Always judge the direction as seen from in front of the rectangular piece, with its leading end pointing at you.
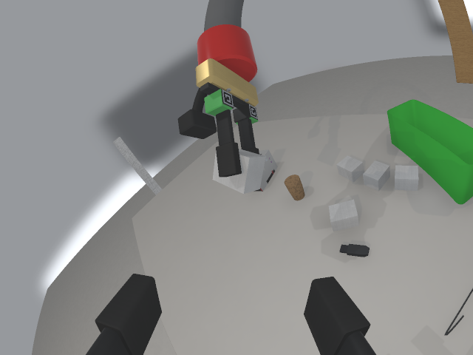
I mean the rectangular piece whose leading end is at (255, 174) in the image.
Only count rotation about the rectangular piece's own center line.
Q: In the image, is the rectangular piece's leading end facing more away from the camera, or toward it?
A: toward
